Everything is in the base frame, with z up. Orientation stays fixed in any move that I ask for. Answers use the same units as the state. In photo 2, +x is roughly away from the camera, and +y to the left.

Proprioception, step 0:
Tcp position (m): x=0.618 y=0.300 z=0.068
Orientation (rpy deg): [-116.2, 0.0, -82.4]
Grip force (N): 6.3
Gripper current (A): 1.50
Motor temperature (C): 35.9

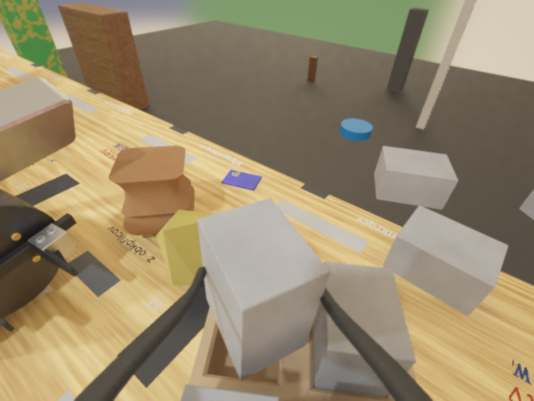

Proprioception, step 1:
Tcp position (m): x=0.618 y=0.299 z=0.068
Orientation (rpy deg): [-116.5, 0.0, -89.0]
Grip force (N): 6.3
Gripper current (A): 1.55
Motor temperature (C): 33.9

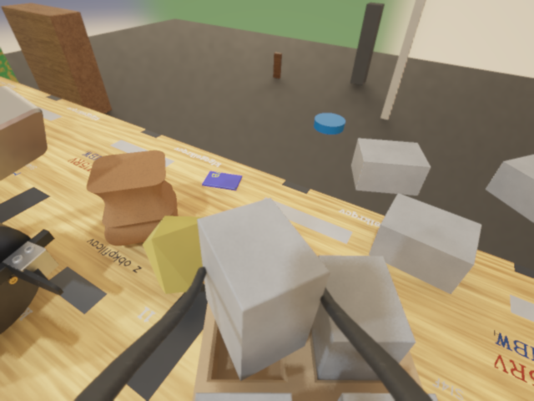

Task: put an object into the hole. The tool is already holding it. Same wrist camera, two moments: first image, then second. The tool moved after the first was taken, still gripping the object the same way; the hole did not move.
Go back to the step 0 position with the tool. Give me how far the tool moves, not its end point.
x=0.000 y=0.001 z=0.000

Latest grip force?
6.3 N

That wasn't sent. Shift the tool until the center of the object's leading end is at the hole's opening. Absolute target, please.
x=0.619 y=0.302 z=0.053

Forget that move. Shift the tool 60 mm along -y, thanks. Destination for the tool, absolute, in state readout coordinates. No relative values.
x=0.618 y=0.239 z=0.068
